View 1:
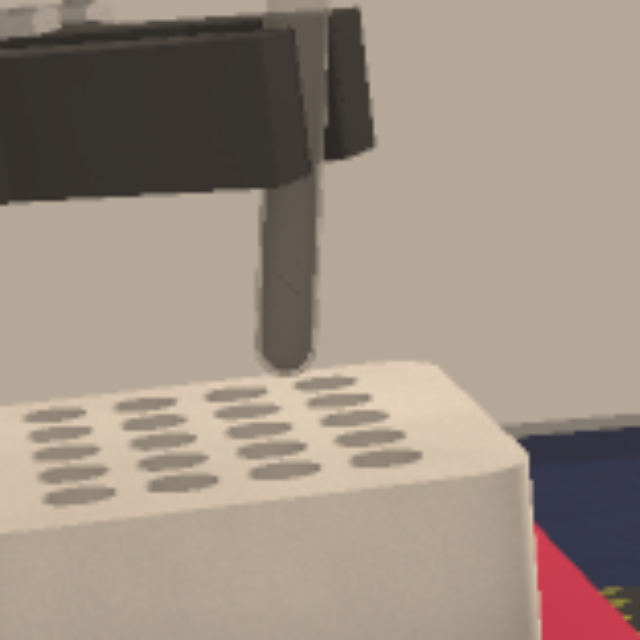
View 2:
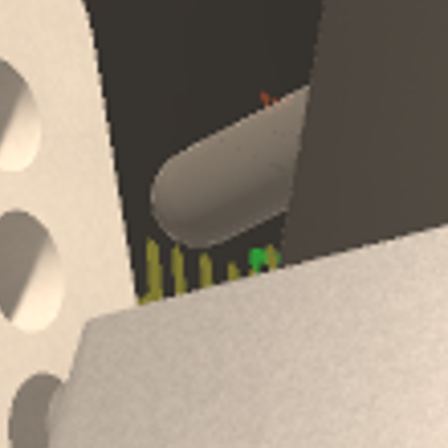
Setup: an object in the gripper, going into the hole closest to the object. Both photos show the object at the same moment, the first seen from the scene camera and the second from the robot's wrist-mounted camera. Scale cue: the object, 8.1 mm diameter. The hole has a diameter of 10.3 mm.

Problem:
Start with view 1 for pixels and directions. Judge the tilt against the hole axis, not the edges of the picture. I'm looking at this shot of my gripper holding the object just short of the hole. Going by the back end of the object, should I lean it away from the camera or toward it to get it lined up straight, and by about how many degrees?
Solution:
Toward the camera, 4.0°
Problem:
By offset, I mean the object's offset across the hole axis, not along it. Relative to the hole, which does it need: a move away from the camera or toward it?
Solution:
away
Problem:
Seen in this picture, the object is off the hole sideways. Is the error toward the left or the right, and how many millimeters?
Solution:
Toward the right, 1.4 mm
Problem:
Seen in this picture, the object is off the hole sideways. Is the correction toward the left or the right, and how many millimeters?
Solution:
Toward the left, 1.4 mm
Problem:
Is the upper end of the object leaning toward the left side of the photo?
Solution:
No
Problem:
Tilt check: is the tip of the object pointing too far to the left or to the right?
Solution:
left
